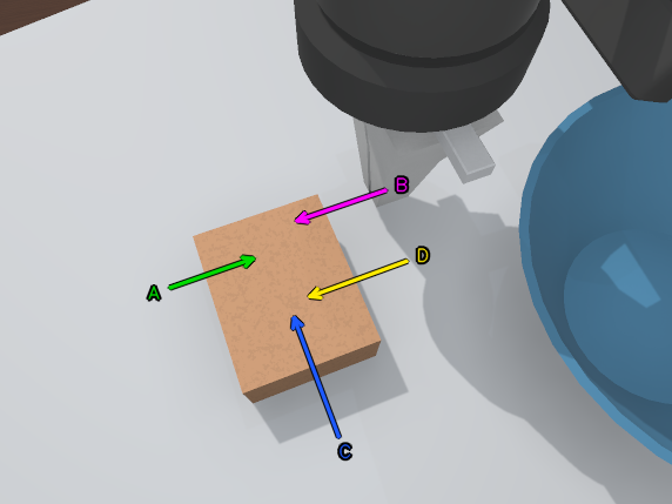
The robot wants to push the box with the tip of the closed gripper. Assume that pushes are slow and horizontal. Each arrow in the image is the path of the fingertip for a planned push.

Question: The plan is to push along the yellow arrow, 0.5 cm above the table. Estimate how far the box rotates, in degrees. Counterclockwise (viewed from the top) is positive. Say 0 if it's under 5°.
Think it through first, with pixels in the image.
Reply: The push goes from (406, 261) to (310, 296).
In the image, it goes mostly left.
The center of mass is at (285, 297). Projected to the push's height, it's at (287, 303).
The push's line passes through the center of mass.
Pushing left, through the center of mass, slides it with almost no turn.
Answer: 0
